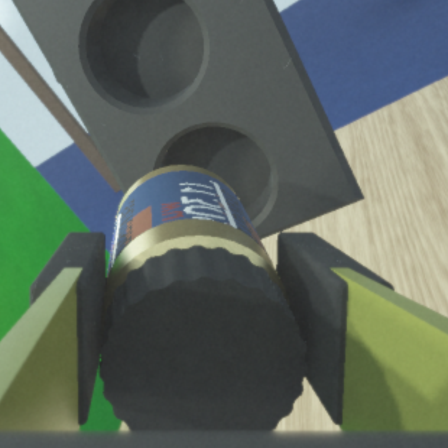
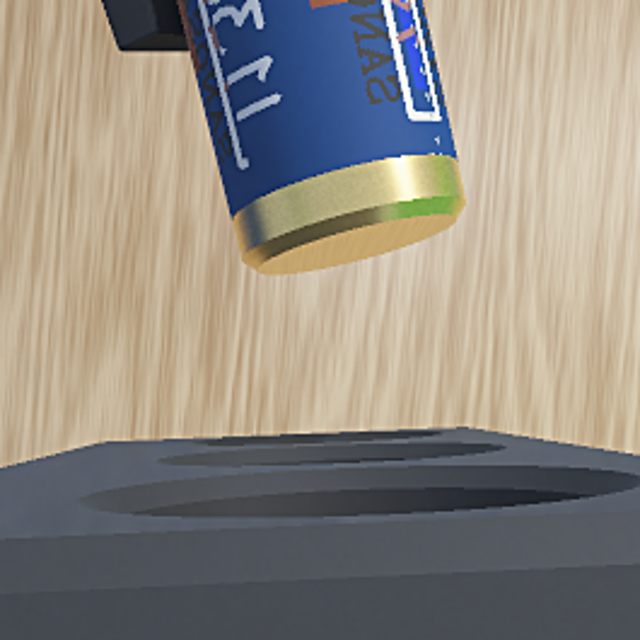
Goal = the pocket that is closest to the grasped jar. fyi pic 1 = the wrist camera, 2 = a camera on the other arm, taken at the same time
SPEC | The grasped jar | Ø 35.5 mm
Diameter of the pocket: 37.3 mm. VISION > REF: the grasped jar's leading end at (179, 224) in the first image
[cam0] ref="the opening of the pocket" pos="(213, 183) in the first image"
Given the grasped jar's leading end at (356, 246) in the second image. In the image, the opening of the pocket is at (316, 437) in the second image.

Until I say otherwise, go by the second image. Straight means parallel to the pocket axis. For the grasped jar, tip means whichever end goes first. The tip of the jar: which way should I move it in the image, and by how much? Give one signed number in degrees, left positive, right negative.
11°
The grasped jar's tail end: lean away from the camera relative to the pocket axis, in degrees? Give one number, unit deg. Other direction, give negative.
+2
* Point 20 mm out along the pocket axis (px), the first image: (208, 207)
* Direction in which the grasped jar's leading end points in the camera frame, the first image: [0.00, -0.30, 0.96]
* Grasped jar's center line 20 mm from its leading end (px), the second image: (325, 114)
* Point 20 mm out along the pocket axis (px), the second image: (311, 309)
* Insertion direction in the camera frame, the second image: [0.04, 0.99, 0.17]
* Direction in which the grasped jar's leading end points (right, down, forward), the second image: [0.24, 0.96, 0.13]
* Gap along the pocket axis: 29.0 mm
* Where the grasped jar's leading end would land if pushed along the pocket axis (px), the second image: (363, 436)
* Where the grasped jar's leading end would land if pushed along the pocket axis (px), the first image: (191, 187)
